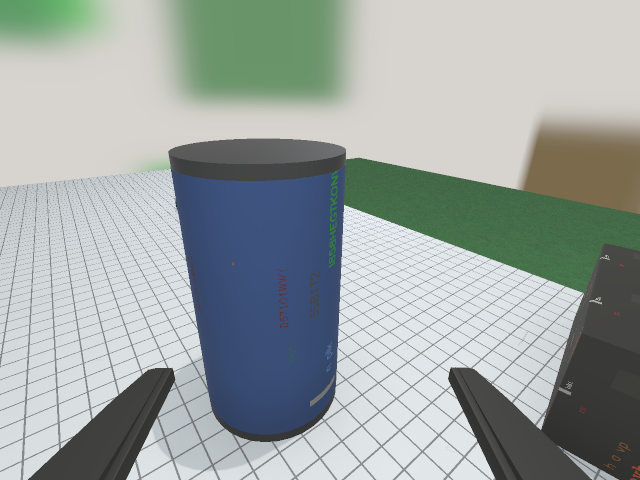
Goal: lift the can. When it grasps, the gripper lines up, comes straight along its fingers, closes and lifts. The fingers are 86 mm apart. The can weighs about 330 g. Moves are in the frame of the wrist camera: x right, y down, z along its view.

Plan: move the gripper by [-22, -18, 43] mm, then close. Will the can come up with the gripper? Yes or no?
Yes
